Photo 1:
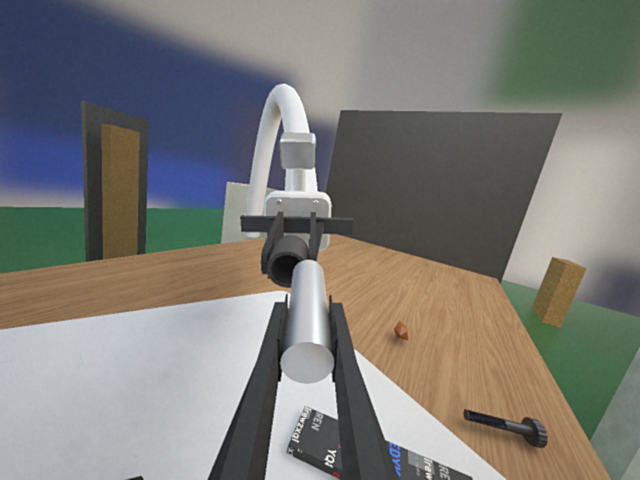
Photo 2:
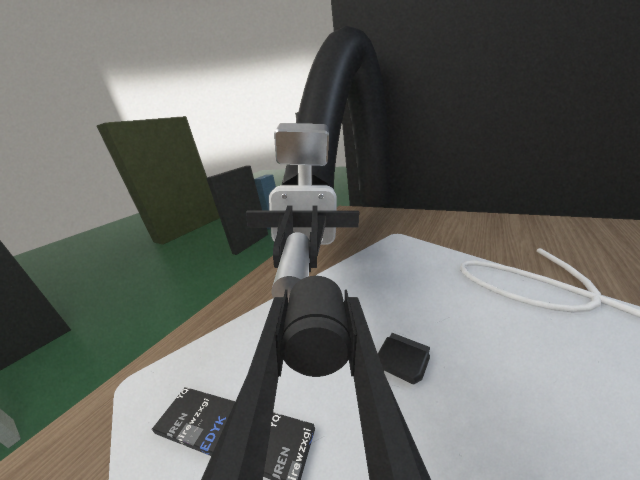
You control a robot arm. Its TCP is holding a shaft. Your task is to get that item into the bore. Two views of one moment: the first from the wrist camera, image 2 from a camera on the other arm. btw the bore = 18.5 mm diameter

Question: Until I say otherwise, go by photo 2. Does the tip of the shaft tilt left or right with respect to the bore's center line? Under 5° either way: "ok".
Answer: ok
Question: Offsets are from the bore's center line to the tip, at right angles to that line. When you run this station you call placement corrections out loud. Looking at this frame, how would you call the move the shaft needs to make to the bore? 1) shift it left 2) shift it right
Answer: 2
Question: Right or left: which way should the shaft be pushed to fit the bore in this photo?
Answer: It should be pushed to the right.
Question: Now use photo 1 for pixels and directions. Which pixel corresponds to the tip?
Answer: [308, 274]
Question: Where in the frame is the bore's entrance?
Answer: [287, 270]
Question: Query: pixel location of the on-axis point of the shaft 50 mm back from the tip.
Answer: [307, 337]
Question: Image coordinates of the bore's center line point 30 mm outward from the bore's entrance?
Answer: [281, 299]
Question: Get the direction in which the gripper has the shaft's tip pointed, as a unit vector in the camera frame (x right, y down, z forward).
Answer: [-0.03, -0.32, 0.95]
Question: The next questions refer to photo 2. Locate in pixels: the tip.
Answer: [289, 292]
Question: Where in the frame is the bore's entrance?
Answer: [316, 298]
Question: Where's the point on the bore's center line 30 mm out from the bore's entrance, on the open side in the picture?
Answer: [316, 268]
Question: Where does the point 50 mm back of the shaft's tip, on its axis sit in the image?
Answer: [296, 250]
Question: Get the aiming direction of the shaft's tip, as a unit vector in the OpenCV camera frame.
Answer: [0.01, 0.34, -0.94]
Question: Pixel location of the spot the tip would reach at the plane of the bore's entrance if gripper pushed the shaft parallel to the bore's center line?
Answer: [288, 298]
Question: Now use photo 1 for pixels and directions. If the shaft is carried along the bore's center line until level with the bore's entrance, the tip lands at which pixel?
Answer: [308, 270]
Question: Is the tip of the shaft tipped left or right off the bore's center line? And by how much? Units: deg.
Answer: left, 1°
